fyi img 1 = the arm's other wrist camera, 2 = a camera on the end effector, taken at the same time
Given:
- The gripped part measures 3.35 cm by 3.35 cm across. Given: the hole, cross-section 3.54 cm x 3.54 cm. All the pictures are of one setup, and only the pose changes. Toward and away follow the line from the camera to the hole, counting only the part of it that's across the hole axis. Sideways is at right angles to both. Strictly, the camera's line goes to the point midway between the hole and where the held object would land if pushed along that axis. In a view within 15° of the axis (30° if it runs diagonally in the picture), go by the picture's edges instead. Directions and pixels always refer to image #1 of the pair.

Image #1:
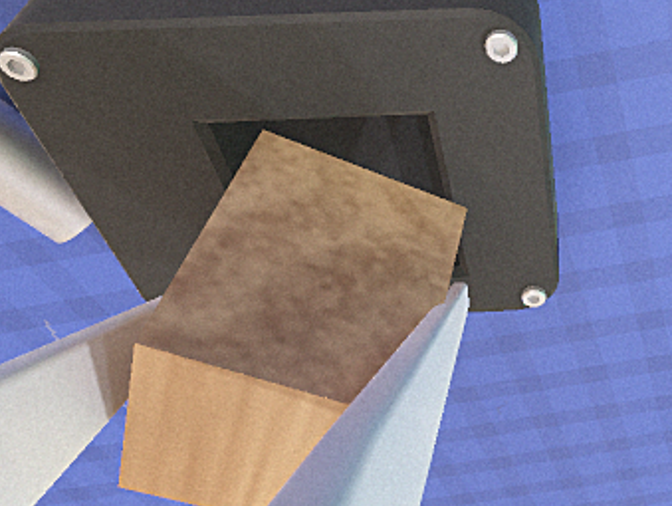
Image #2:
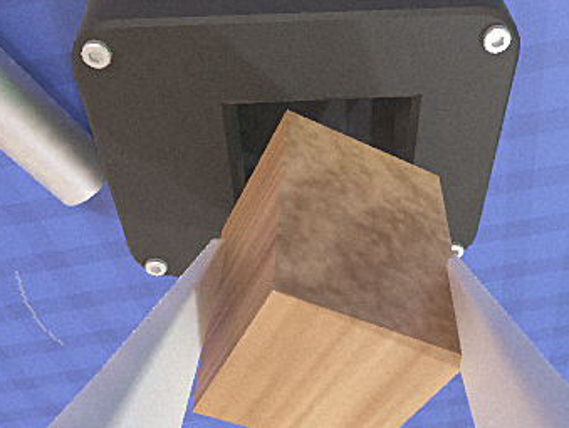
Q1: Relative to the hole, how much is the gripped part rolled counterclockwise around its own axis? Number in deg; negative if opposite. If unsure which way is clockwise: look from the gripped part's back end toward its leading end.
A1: -27
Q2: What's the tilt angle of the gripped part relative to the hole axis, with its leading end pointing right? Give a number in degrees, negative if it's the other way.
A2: +5
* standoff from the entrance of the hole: 6.2 mm

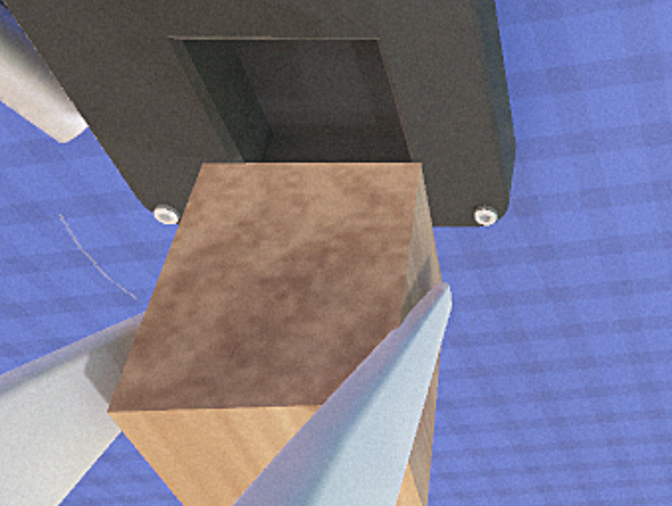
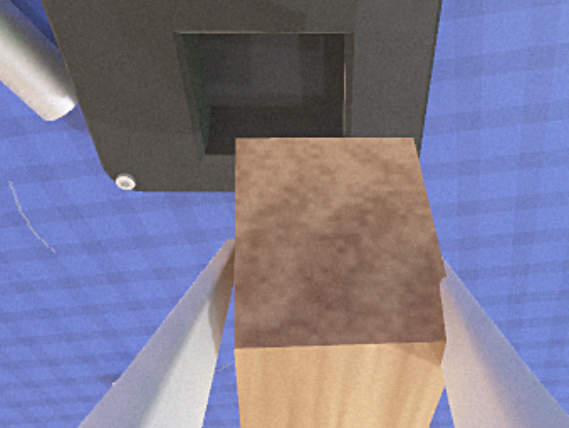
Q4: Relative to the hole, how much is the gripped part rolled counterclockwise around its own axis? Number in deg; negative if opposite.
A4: -4
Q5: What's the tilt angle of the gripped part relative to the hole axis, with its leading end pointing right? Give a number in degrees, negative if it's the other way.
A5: -3
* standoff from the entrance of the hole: 30.2 mm

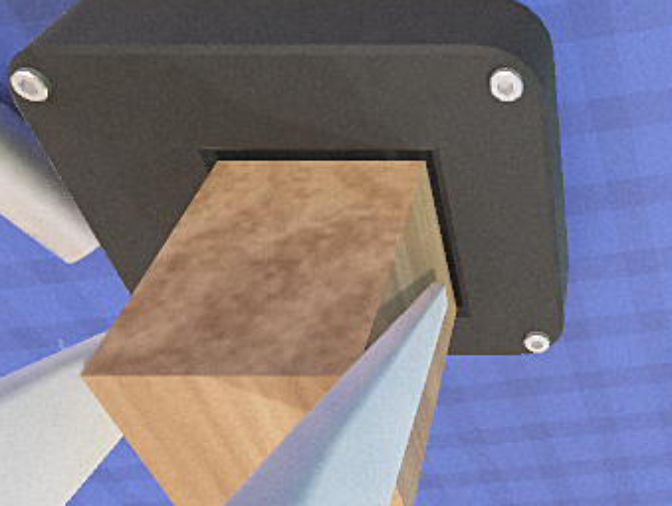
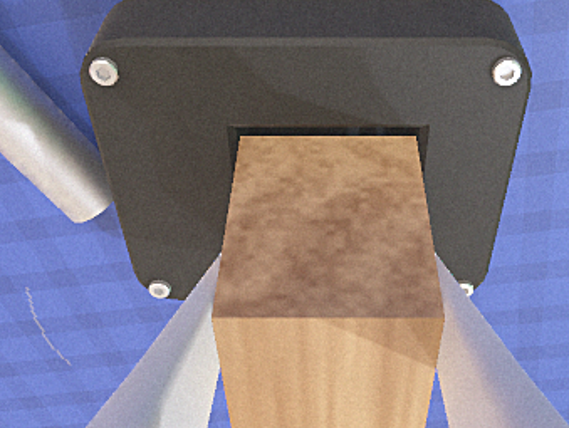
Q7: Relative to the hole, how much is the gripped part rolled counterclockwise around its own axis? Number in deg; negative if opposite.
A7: 0
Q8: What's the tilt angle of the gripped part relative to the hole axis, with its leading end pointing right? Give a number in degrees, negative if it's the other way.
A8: 0
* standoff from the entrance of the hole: 0.2 mm
